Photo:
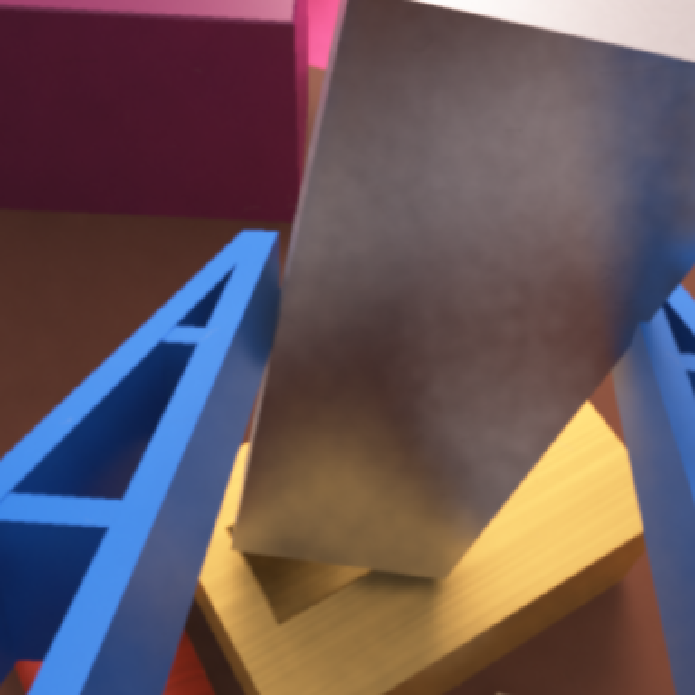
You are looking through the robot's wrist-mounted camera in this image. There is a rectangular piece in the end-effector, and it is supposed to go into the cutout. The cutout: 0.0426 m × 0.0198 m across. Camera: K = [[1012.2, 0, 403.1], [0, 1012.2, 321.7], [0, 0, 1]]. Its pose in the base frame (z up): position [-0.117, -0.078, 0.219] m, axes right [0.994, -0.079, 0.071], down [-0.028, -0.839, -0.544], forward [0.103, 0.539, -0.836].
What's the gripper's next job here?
Swing the rectangular piece's back end 8 degrees left, pivoting on its tip. Turn it 36 degrees counterclockwise, as seen from its back end. Shift the rectangular piece 2.1 mm right and 3.4 mm farther from the camera. Then guide it straight in.
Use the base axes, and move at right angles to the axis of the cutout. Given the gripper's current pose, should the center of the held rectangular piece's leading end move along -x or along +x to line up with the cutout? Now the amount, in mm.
+x, 2.5 mm
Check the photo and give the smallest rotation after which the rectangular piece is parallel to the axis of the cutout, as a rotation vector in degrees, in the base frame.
[-1, -8, 0]
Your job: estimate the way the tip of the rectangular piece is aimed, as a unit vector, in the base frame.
[-0.14, 0.02, -0.99]
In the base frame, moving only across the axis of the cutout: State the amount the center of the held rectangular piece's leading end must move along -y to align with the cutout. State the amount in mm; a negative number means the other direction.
-3.1
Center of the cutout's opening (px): (355, 517)
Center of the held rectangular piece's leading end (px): (343, 522)
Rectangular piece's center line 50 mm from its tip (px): (402, 395)
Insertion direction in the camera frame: [-0.07, 0.54, 0.84]
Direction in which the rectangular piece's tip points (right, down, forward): [-0.21, 0.52, 0.83]
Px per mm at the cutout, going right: 5.3
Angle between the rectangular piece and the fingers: 64 degrees
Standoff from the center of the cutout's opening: 5.7 mm
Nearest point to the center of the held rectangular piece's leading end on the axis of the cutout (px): (356, 505)
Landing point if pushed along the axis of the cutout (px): (343, 534)
